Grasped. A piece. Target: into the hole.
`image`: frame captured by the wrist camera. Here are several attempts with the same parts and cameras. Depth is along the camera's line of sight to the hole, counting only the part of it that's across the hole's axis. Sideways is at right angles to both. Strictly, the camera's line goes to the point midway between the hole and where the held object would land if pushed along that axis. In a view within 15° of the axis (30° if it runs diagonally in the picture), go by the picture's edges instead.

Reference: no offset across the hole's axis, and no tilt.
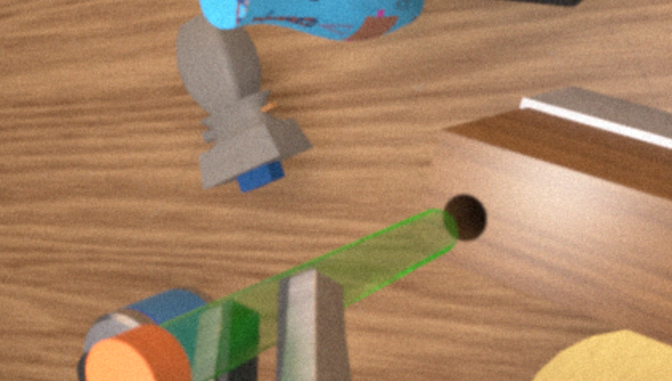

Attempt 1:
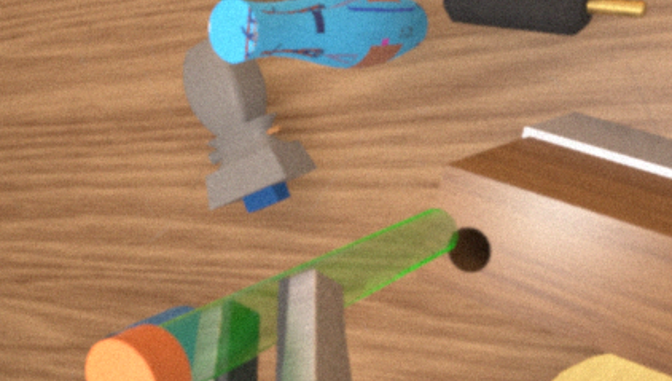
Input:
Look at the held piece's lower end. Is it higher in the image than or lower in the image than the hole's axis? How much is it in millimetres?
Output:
6 mm higher
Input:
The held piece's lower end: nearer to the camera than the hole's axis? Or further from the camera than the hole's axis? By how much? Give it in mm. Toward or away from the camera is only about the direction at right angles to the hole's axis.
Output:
4 mm nearer
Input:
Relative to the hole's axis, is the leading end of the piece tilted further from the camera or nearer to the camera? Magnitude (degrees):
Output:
0 degrees
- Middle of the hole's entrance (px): x=469, y=250
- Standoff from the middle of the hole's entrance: 16 mm

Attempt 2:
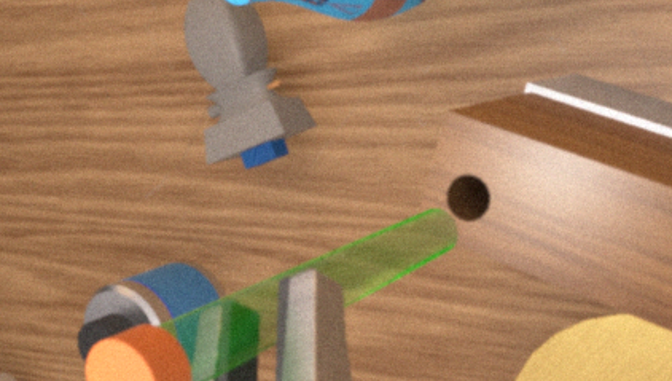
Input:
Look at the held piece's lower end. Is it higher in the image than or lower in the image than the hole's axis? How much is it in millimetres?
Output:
3 mm lower
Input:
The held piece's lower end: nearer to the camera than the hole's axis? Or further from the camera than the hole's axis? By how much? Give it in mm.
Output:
0 mm
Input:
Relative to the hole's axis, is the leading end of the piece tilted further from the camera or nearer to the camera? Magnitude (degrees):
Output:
0 degrees
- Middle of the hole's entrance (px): x=468, y=198
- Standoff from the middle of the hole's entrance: 20 mm

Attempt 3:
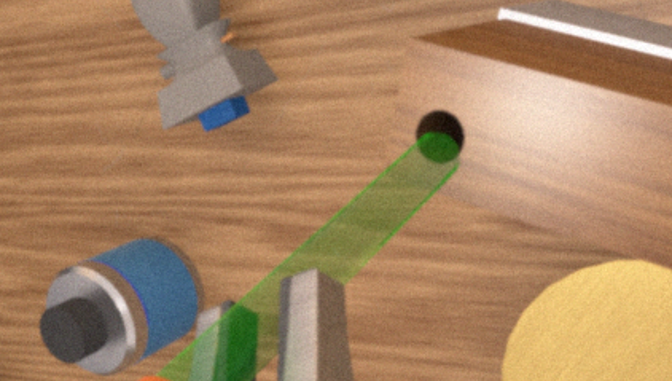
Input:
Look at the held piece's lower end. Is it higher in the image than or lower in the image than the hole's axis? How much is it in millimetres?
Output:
3 mm lower
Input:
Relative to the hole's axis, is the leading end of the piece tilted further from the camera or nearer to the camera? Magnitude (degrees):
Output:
6 degrees nearer
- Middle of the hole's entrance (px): x=439, y=137
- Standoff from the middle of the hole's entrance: 2 mm

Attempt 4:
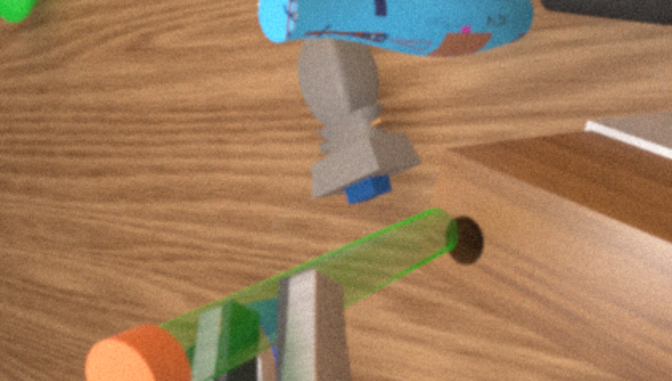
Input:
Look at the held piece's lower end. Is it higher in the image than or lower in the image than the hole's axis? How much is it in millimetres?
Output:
3 mm higher
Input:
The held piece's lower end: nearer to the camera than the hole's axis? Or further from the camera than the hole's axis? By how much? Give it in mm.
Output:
0 mm
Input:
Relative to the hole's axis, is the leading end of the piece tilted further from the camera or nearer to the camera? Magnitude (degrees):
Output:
15 degrees further
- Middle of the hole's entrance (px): x=464, y=240
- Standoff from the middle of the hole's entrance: 6 mm

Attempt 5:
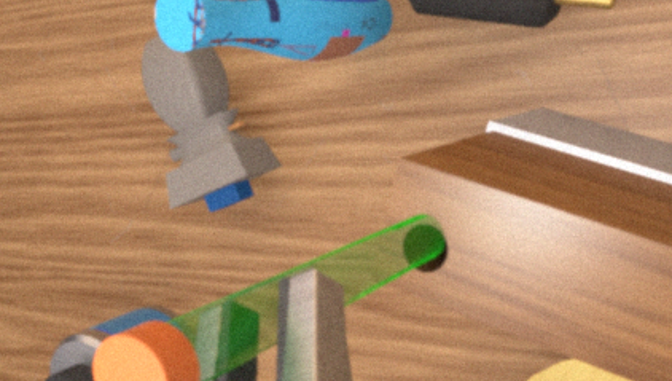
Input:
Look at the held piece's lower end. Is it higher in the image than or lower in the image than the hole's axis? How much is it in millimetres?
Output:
2 mm higher
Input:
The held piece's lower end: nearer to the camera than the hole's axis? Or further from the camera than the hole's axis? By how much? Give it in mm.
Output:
2 mm nearer
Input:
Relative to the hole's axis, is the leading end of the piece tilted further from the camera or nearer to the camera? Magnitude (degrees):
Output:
2 degrees further
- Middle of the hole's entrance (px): x=425, y=248
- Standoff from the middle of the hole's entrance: 2 mm

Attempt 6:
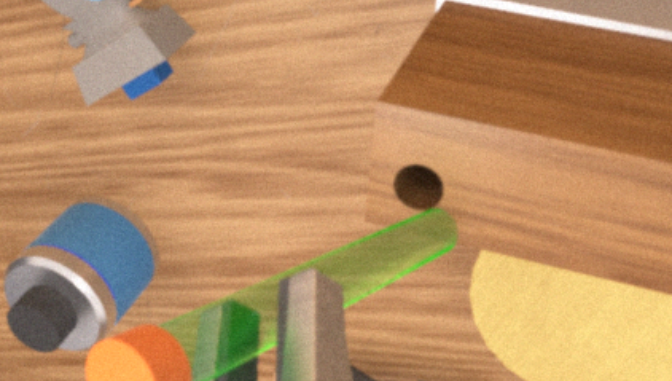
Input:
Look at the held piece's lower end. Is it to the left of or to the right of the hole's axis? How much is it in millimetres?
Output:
7 mm right
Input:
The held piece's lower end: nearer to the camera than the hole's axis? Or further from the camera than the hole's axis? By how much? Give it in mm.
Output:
5 mm further
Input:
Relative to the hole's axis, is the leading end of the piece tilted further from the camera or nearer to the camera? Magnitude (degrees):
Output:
13 degrees further
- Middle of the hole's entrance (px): x=418, y=187
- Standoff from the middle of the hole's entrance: 2 mm

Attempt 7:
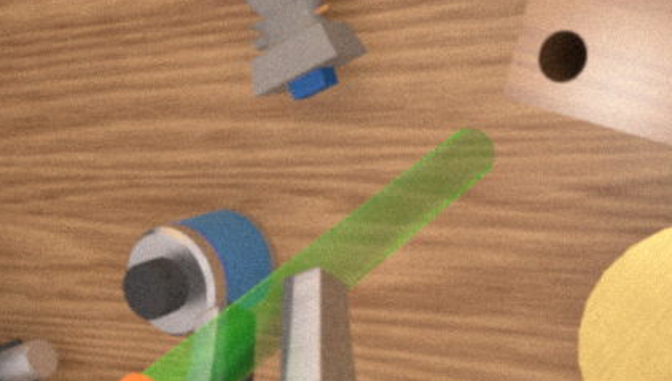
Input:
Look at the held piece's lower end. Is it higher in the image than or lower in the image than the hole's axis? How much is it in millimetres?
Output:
13 mm lower
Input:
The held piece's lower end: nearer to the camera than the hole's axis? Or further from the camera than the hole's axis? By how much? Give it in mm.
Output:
10 mm further
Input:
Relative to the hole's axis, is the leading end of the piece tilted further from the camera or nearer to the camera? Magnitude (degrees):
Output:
11 degrees nearer
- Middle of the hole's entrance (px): x=562, y=56
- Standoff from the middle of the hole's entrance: 29 mm
